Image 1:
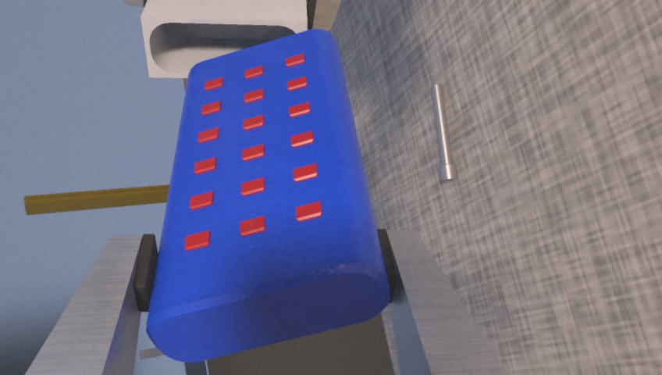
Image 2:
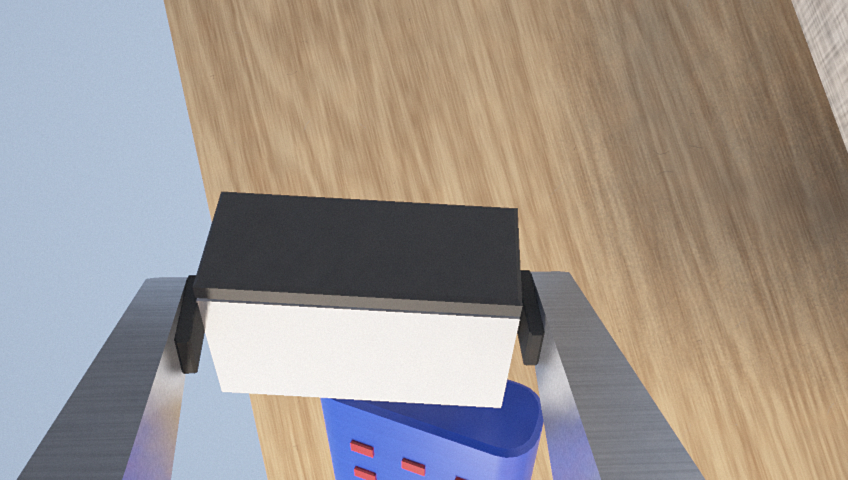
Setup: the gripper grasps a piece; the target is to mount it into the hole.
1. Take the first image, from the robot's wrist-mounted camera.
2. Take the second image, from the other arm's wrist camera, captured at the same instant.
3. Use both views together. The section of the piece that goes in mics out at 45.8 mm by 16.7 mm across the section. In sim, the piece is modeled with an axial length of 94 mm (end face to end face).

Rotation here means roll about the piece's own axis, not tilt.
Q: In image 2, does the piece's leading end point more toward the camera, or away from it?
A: Toward
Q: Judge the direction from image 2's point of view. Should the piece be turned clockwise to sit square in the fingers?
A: No
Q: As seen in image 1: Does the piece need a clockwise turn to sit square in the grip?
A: Yes
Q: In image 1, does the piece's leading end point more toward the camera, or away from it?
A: Away
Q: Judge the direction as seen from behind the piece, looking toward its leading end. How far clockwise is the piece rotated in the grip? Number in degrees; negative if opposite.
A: -18
